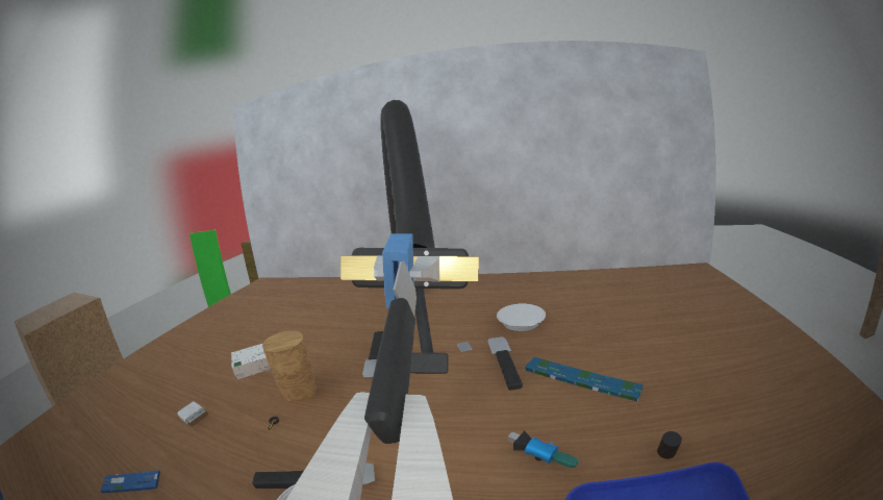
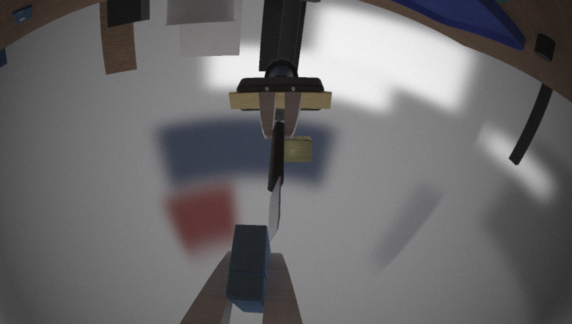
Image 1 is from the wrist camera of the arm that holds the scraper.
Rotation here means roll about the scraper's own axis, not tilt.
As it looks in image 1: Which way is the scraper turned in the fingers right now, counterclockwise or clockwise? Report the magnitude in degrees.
counterclockwise, 18 degrees
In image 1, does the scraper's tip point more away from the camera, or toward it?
away
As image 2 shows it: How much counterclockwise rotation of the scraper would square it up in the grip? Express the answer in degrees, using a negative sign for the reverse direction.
+18
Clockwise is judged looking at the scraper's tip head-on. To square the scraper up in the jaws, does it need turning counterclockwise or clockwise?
counterclockwise
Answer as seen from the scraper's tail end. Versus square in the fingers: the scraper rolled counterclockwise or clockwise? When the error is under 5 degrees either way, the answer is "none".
counterclockwise
